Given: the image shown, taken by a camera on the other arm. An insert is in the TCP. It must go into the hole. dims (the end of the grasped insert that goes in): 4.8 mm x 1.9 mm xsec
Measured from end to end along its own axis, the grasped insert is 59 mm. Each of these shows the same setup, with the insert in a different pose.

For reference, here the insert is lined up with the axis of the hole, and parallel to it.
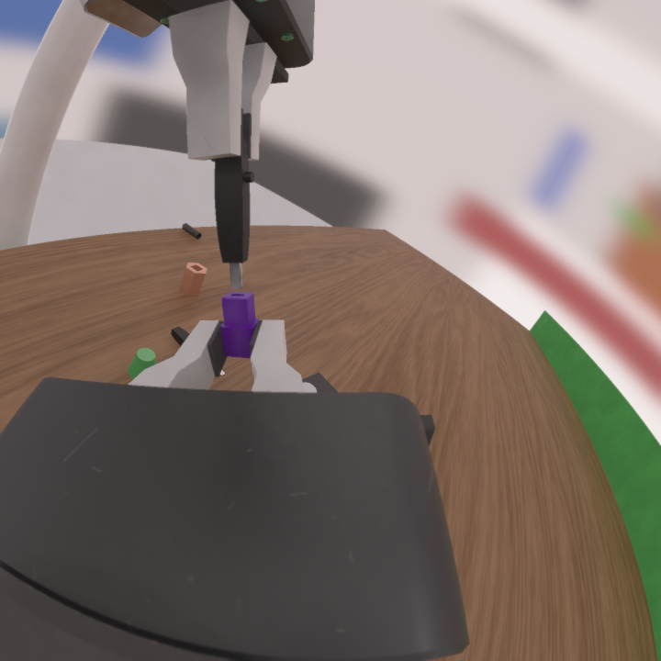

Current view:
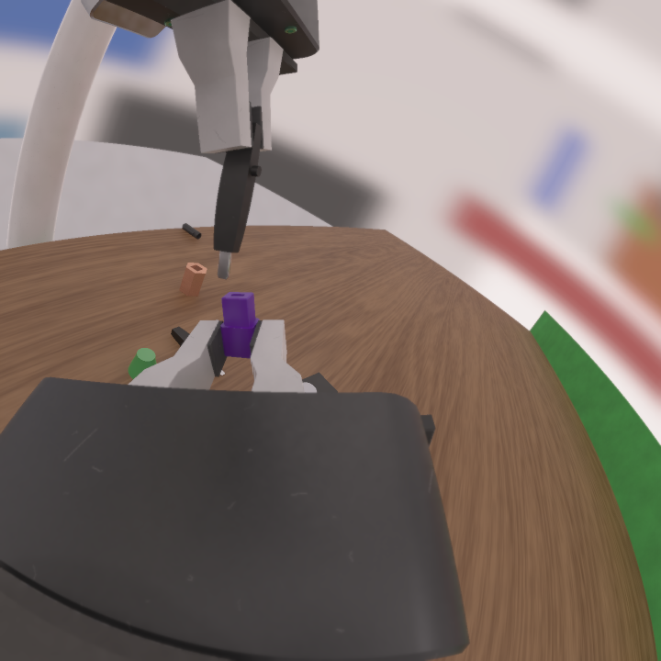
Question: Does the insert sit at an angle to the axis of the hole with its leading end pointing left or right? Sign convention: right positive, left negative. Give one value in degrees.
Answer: -11
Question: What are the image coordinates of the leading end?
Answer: (222, 278)
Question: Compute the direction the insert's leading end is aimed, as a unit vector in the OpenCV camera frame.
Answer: [-0.18, 0.94, 0.28]

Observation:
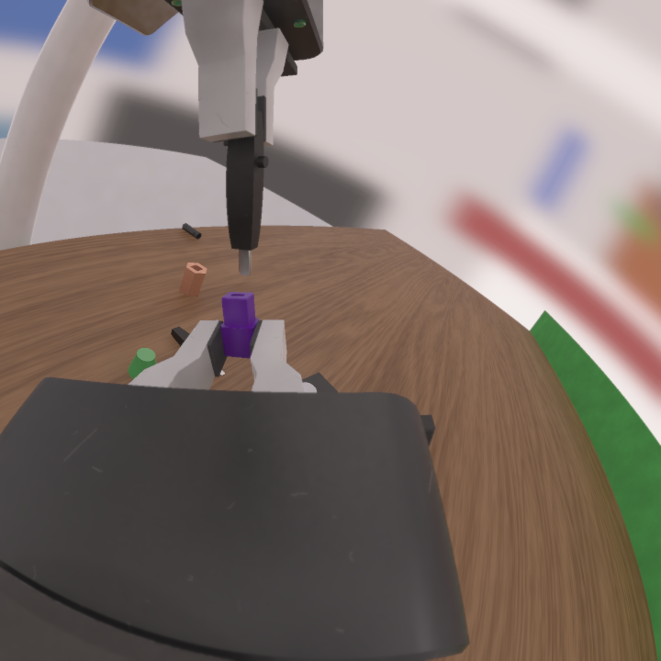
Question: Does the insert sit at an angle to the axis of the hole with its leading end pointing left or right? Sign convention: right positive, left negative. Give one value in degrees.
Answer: -2
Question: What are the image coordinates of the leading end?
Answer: (245, 274)
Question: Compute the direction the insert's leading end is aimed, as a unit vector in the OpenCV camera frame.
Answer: [-0.07, 0.88, 0.48]

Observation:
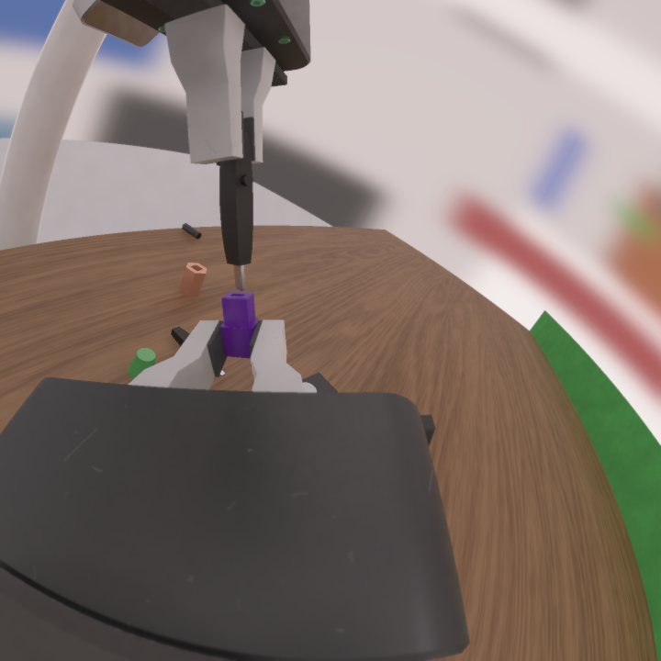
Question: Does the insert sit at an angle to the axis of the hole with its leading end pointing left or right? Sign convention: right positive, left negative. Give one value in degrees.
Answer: 0
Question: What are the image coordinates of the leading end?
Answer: (240, 289)
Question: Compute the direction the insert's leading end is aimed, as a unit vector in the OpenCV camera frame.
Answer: [-0.02, 0.91, 0.41]

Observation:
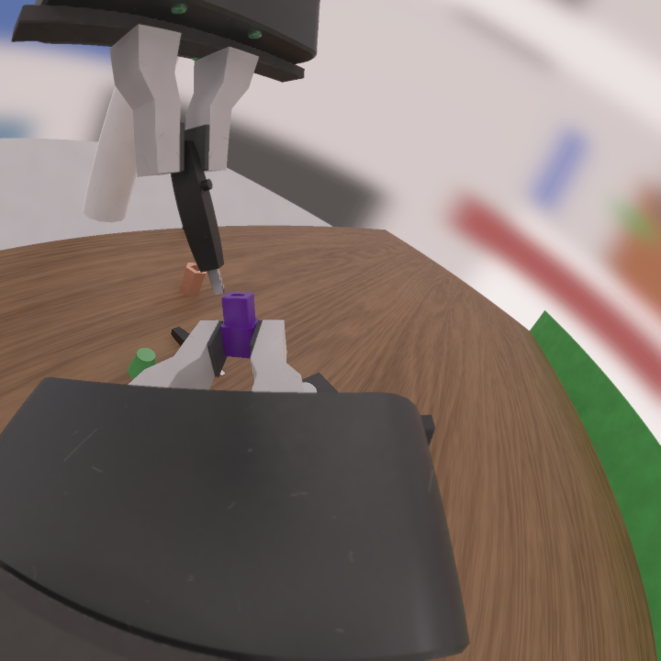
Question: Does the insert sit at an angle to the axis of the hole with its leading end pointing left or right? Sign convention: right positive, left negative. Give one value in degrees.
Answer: 11
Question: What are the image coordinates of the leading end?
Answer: (220, 293)
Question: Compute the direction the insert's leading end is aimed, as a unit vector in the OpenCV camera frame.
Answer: [0.17, 0.87, 0.45]

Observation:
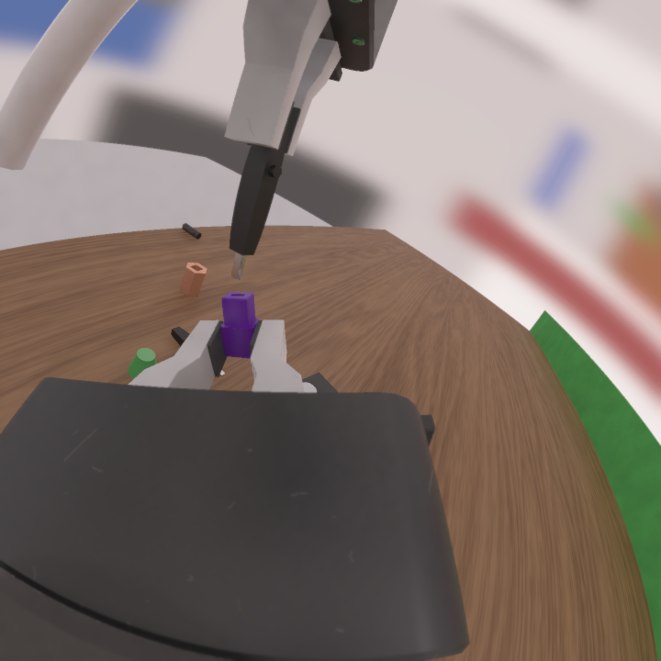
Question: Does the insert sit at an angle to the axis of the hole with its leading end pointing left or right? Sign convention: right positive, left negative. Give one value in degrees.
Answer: -15
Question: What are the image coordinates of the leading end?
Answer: (235, 278)
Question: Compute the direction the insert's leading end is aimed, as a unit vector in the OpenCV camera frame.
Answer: [-0.29, 0.86, 0.41]

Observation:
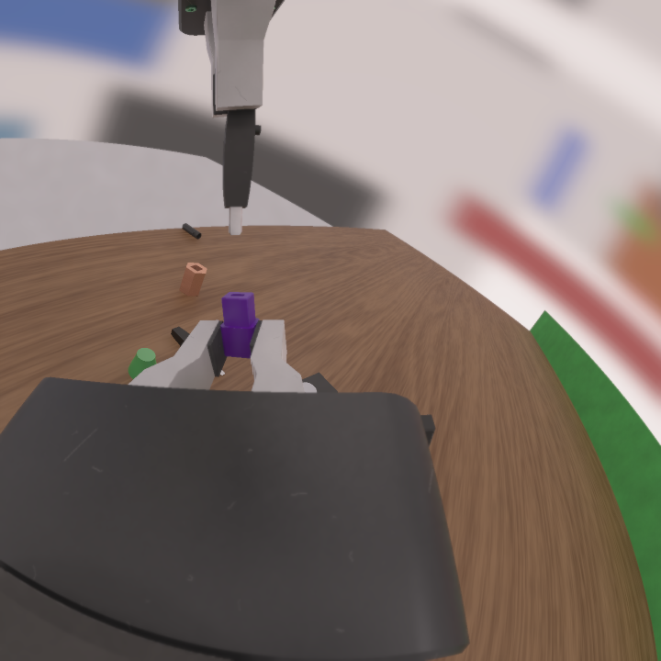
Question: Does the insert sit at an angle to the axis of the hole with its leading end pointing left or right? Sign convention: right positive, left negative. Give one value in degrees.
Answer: -3
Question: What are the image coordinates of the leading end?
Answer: (235, 235)
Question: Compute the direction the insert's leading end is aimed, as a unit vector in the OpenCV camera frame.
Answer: [-0.03, 0.97, 0.26]

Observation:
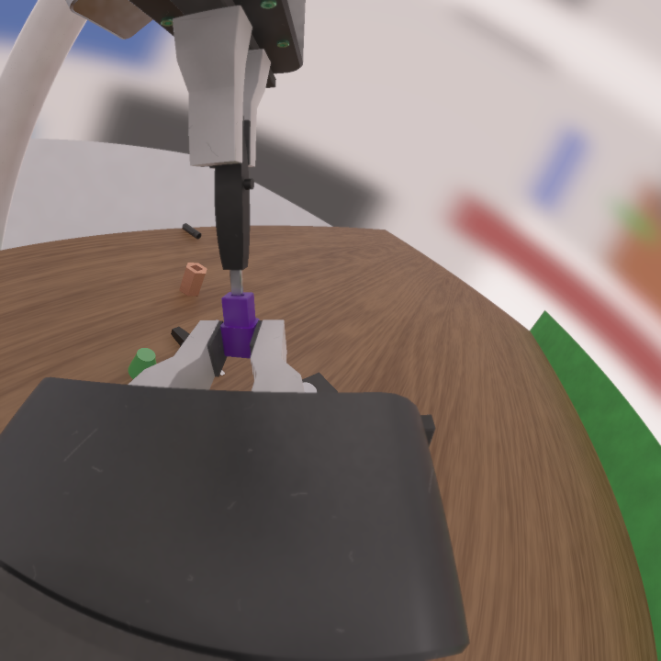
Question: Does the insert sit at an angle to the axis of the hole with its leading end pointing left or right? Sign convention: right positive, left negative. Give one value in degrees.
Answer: 0
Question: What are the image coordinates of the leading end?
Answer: (237, 294)
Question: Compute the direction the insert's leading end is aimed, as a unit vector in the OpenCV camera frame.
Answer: [-0.02, 0.91, 0.41]
